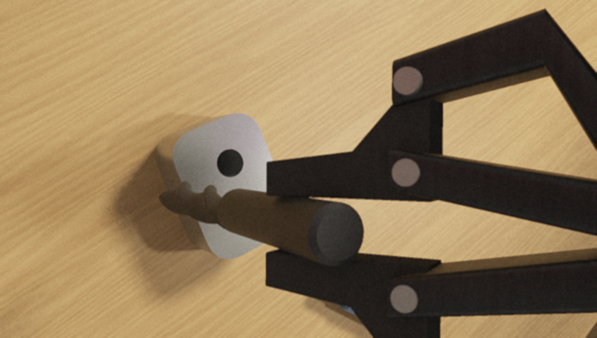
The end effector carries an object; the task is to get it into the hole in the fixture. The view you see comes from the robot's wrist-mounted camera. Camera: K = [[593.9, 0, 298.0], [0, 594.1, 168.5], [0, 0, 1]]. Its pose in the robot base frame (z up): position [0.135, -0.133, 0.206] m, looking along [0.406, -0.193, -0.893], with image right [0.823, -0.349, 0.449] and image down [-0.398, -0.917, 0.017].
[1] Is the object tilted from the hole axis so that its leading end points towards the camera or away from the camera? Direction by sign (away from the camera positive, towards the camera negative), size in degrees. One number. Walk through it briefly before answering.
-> Leading end at (174, 195)
50 mm back along its center line: (222, 207)
If it were straight, that would be at (225, 207)
The difference has a component of 3.0 px towards the camera
At about 3.69 px/mm, that's 3.0 / 3.69 = 0.8 mm
Its back end leans asin(0.8 / 50) = 1° that way, so its leading end points away from the camera
Answer: 1

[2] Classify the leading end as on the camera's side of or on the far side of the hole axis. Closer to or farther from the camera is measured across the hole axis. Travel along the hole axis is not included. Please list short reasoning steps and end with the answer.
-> Leading end at (174, 195), hole at (230, 163)
Gap along the axis ≈ 28.7 mm
Pushed straight in, it lands at (154, 191)
Its miss has a component of 72.2 px towards the camera
Scale that way ≈ 2.52 px/mm
Offset = 72.2 / 2.52 = 28.7 mm
Answer: Camera's side

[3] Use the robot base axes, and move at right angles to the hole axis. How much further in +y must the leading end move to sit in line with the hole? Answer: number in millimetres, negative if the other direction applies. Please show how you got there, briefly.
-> Move down in the image ≈ -13.8 mm, along [-0.49, -0.87, 0.00]
Move away from the camera ≈ 28.7 mm, along [0.87, -0.49, 0.00]
y: -13.8 × -0.87 + 28.7 × -0.49 = -2.1 mm
Answer: -2.1

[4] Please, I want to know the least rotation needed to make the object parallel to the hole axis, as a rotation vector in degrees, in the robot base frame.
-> [0, 1, 0]

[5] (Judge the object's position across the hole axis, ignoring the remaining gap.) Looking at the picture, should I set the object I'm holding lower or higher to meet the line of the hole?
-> higher

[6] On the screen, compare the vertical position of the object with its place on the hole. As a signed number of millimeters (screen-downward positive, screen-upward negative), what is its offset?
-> +13.8 mm

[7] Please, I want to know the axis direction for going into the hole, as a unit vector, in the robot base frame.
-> [0.00, 0.00, -1.00]
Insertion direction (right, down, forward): [-0.45, -0.02, 0.89]
